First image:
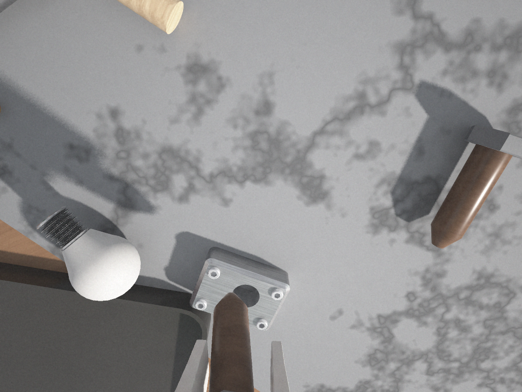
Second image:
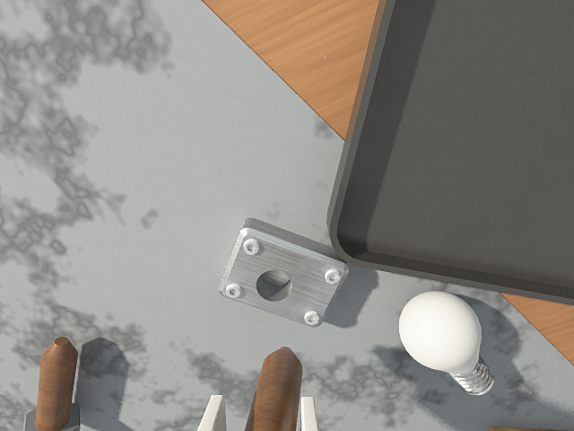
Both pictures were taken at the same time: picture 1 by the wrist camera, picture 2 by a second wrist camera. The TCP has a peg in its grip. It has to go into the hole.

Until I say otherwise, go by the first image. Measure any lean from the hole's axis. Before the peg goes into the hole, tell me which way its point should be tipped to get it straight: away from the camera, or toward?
Away
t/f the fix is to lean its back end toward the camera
true
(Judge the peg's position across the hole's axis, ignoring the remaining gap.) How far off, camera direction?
13.8 mm too close to the camera.
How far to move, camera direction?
13.8 mm away from the camera.
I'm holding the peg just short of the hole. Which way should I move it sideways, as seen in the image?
Right.
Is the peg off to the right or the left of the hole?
It's off to the left.
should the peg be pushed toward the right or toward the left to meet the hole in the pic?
toward the right
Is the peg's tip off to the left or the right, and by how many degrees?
The left, 6.4°
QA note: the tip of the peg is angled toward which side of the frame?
Left
